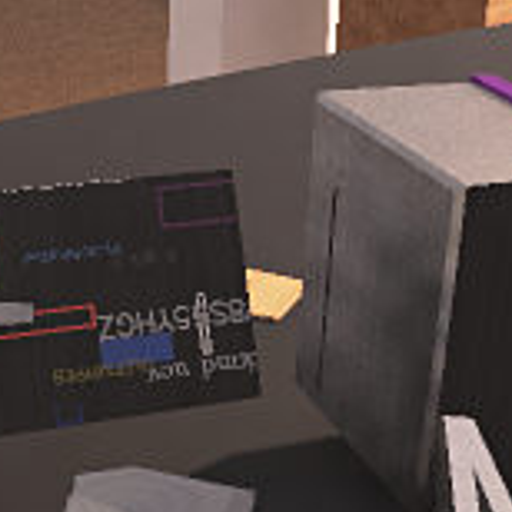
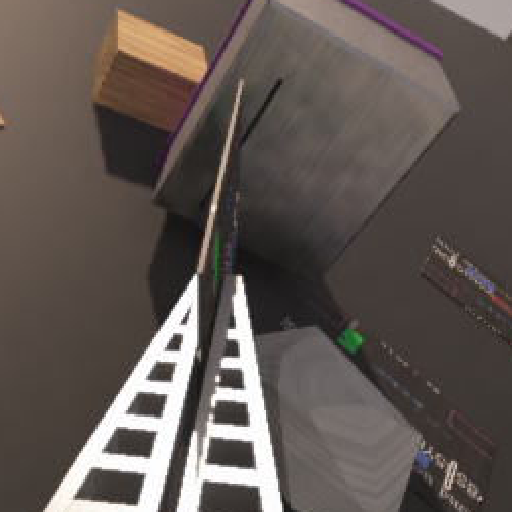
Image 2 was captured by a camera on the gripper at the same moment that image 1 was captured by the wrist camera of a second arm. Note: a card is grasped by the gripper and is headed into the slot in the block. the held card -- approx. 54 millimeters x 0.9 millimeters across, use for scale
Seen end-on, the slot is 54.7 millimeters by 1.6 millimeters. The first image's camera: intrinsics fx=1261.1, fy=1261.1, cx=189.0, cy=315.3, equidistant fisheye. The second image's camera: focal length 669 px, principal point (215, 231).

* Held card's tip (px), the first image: (246, 282)
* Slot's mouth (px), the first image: (326, 292)
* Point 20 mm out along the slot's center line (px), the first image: (251, 302)
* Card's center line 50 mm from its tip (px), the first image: (38, 308)
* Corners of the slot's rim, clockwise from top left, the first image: (333, 188), (337, 190), (319, 389), (317, 386)
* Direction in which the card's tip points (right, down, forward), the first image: [0.94, -0.12, 0.32]
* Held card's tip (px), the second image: (238, 169)
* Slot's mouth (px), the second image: (237, 150)
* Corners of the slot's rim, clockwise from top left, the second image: (278, 80), (282, 82), (201, 211), (197, 209)
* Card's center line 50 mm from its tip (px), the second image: (219, 272)
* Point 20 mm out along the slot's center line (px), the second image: (231, 180)
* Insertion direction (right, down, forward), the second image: [0.10, -0.56, 0.82]
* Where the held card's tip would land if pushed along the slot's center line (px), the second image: (243, 137)
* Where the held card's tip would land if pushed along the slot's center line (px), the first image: (327, 272)
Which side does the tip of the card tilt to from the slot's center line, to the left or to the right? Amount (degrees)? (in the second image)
Right, 1 degree
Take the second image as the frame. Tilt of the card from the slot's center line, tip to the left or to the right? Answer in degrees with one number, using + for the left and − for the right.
-1
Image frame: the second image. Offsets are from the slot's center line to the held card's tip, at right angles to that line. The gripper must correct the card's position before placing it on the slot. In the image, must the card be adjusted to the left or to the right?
To the left
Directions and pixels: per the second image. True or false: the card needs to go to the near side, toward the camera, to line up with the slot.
False
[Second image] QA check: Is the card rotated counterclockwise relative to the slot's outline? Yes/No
Yes
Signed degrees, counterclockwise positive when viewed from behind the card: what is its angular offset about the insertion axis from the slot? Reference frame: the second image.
+27
